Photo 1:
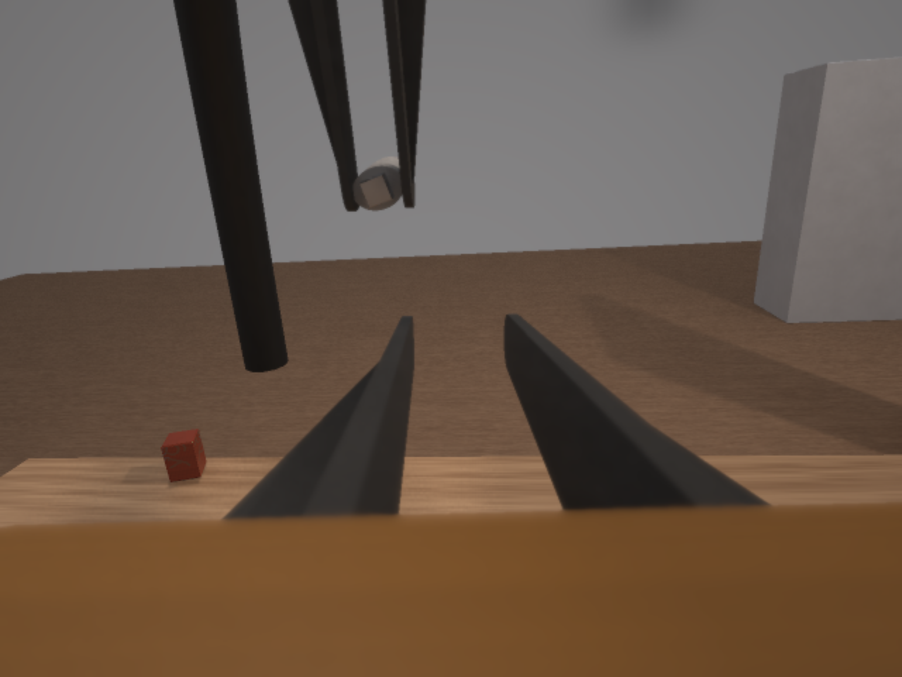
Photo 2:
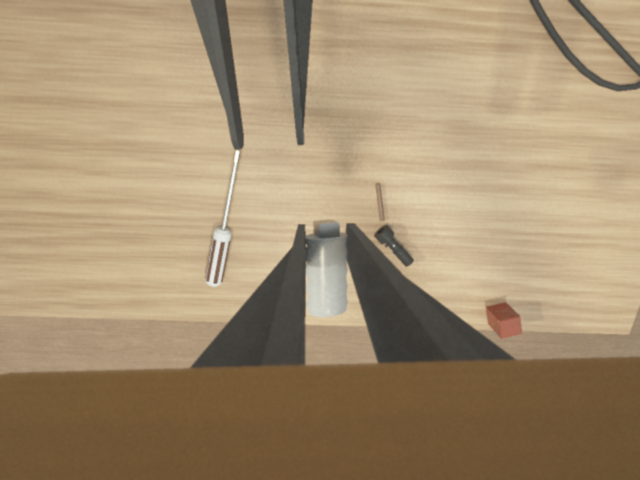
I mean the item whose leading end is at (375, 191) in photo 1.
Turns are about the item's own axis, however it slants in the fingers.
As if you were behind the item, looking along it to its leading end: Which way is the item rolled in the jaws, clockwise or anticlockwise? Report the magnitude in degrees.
17 degrees clockwise

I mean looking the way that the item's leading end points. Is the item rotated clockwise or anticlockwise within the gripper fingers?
clockwise

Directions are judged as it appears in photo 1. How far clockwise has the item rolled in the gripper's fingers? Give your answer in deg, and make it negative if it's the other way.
-17

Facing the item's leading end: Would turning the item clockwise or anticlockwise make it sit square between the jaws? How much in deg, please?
17 degrees clockwise
